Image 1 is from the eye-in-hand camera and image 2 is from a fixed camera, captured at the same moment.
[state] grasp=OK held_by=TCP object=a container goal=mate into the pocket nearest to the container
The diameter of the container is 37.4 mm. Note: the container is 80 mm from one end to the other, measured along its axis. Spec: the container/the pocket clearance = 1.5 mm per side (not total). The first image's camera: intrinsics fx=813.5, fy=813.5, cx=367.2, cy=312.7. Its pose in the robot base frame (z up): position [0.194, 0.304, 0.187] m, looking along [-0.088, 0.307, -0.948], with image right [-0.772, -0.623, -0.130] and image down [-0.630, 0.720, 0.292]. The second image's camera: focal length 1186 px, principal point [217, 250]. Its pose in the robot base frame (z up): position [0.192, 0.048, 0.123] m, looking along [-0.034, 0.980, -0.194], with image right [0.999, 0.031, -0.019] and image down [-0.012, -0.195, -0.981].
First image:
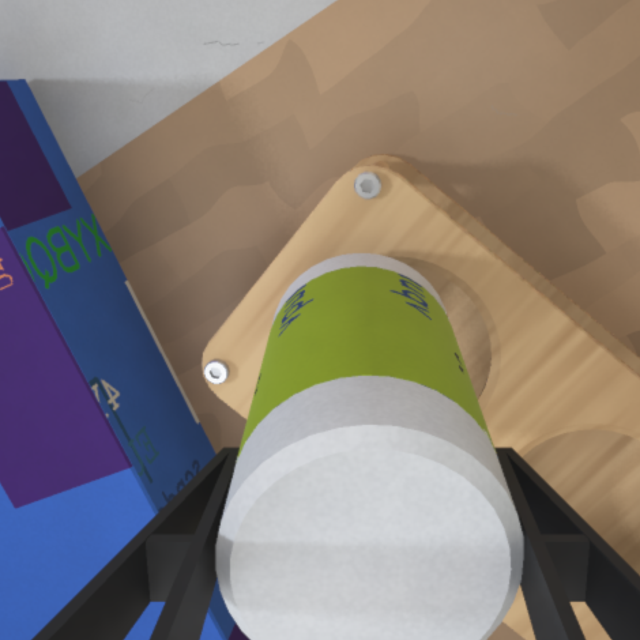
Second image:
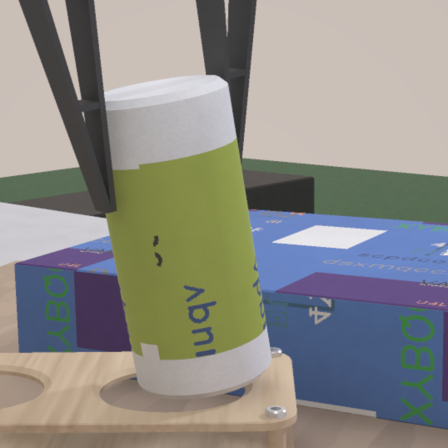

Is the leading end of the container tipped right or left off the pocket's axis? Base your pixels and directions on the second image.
right
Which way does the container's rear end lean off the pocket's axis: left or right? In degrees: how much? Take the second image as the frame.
8° left
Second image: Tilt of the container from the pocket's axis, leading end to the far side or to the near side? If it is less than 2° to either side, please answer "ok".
far side
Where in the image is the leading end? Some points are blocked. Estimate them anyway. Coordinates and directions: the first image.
[360, 336]
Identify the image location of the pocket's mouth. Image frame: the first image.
[397, 356]
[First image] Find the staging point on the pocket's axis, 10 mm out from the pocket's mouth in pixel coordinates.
[392, 373]
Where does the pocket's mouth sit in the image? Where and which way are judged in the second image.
[172, 385]
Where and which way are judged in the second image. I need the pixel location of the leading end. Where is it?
[205, 374]
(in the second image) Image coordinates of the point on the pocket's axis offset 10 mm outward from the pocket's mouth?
[171, 350]
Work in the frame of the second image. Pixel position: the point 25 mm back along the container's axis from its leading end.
[190, 288]
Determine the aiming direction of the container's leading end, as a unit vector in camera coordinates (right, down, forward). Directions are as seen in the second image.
[0.16, 0.95, 0.25]
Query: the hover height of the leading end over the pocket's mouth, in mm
3.0
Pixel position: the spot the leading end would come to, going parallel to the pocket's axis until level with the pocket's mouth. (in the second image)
[205, 385]
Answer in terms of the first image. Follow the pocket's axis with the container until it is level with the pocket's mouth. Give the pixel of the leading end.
[362, 331]
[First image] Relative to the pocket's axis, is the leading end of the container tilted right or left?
left
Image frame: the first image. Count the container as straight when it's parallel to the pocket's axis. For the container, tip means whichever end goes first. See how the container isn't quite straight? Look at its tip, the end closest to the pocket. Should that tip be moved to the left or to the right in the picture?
Right
